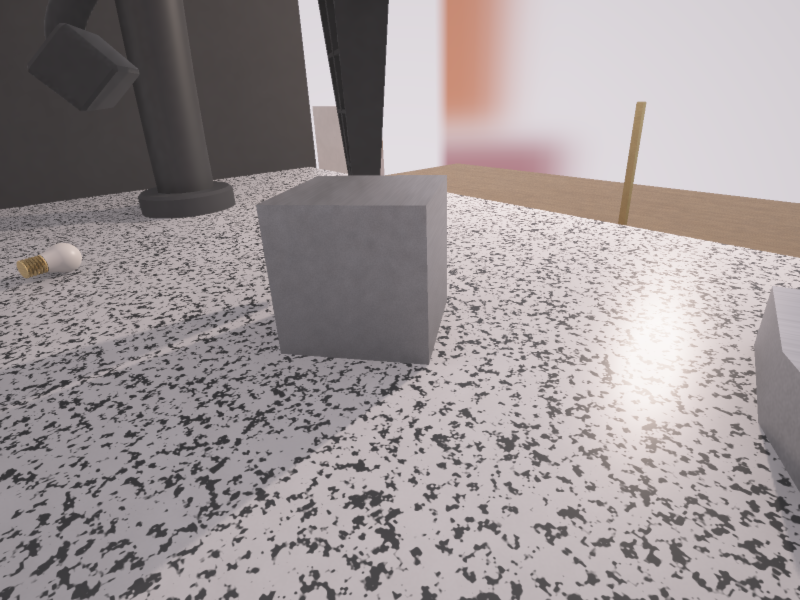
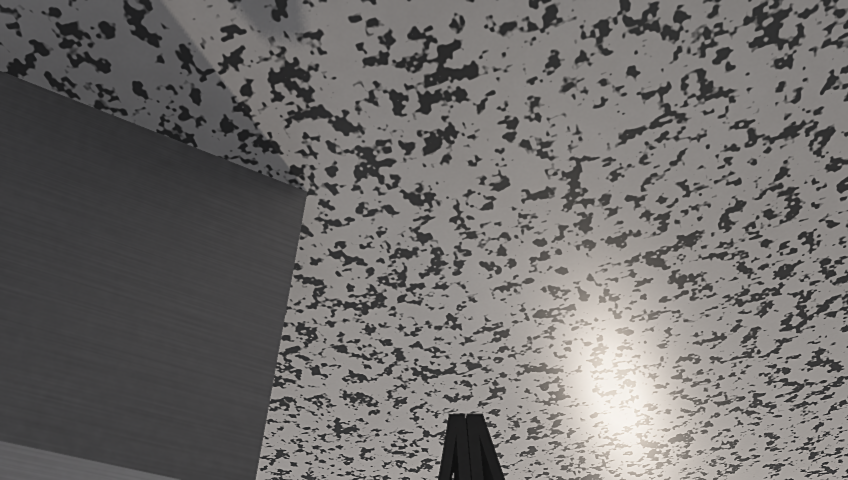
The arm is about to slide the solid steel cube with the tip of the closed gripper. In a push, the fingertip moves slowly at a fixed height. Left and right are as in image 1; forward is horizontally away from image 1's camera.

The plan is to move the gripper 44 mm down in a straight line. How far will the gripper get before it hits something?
About 38 mm
